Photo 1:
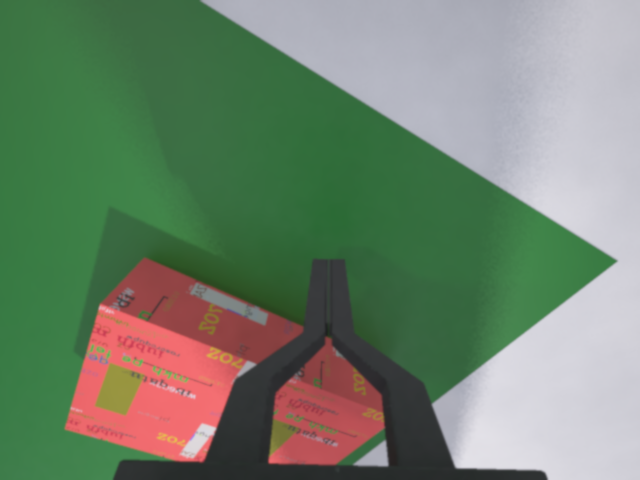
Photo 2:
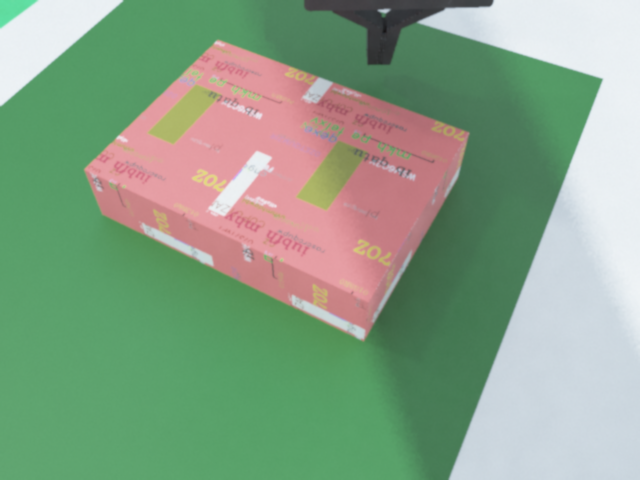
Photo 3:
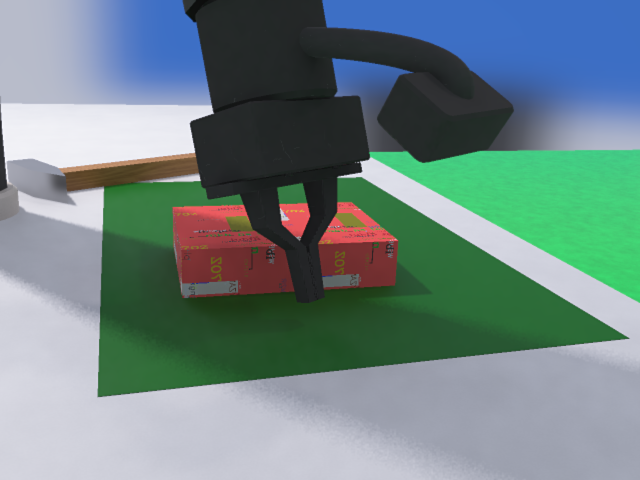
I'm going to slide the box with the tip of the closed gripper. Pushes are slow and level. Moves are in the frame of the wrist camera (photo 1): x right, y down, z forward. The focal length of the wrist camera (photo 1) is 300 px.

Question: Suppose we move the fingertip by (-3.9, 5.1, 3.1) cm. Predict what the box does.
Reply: It slides along with almost no turn.

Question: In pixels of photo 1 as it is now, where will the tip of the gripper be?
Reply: (248, 365)
